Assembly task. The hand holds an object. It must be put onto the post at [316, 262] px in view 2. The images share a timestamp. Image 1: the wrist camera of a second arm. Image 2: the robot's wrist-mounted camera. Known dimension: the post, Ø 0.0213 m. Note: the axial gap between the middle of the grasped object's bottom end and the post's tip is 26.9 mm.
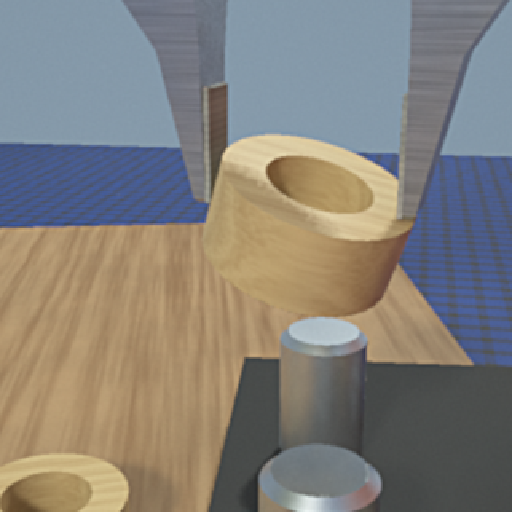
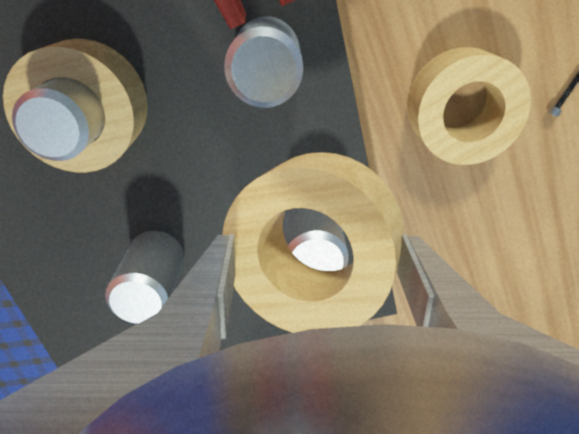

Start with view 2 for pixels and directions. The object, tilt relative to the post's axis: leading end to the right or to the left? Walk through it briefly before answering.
Leading end at [324, 230]
10 mm back along its center line: [313, 243]
If it were straight, that would be at [327, 250]
The difference has a component of 12.7 px to the left
At about 4.3 px/mm, that's 12.7 / 4.3 = 3.0 mm
Its back end leans asin(3.0 / 10) = 17° that way, so its leading end points to the right
Answer: right
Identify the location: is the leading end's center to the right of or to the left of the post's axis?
right
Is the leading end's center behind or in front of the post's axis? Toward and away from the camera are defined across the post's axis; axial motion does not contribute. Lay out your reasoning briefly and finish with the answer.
View 2: leading end at [324, 230], post at [316, 262]
View 1: leading end at [294, 258], post at [323, 330]
Let g be the gap along the axis, d the offset away from view 2's camera, and s the offset to the right in view 2
s ≈ 3.3 mm
In view 2 it looks -7.9 mm out along the axis: 0.54 g + 0.84 d - 0.02 s = -7.9
In view 1 it looks 14.8 mm out along the axis: 0.92 g + 0.38 d + 0.04 s = 14.8
Solving: g = 27.0 mm, d = -26.7 mm
Answer: in front
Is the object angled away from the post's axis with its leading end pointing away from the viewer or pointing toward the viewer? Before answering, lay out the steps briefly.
Leading end at [324, 230]
10 mm back along its center line: [313, 243]
If it were straight, that would be at [327, 250]
The difference has a component of 7.3 px toward the viewer
At about 3.68 px/mm, that's 7.3 / 3.68 = 2.0 mm
Its back end leans asin(2.0 / 10) = 12° that way, so its leading end points away from the viewer
Answer: away
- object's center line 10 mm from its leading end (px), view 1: [308, 217]
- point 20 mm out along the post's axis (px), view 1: [325, 252]
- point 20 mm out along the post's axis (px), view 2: [320, 299]
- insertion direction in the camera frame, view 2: [-0.01, -0.46, 0.89]
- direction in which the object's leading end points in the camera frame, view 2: [0.31, -0.29, 0.90]
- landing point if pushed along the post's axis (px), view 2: [317, 186]
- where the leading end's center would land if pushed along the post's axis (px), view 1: [293, 376]
